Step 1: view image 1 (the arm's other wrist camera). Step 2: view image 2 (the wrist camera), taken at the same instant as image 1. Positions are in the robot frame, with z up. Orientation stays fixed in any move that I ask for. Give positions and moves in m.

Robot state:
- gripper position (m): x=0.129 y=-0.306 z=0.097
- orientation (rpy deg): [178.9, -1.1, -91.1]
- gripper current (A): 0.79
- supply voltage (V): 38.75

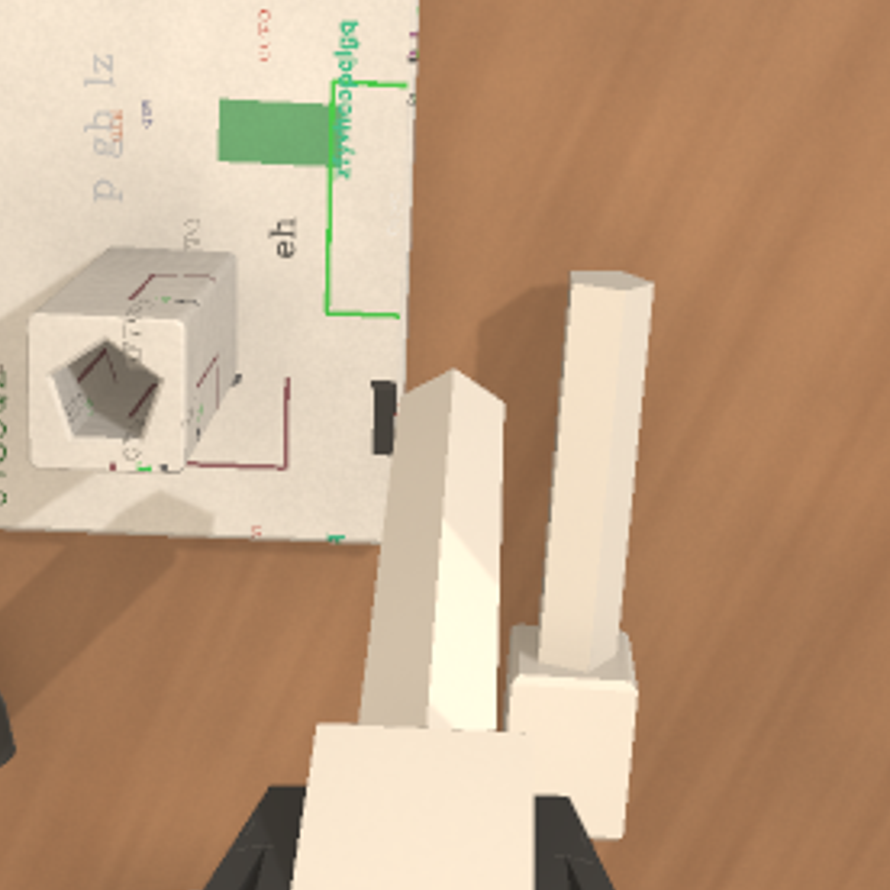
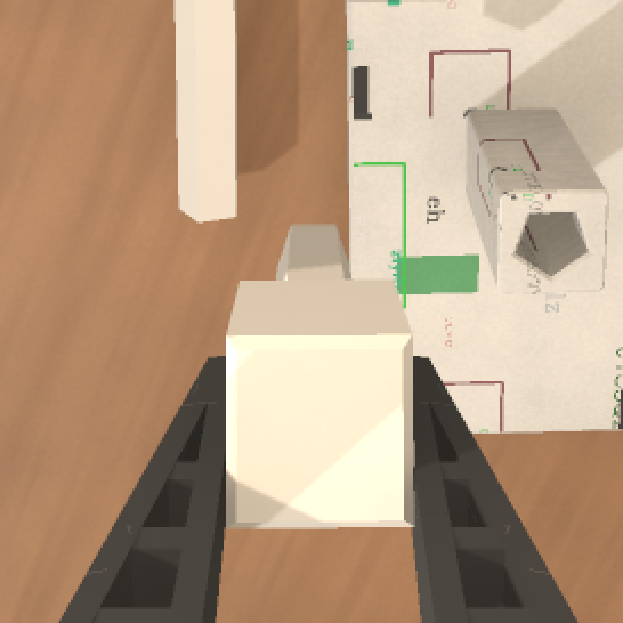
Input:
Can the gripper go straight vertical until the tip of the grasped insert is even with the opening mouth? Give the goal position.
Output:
x=0.129 y=-0.306 z=0.095
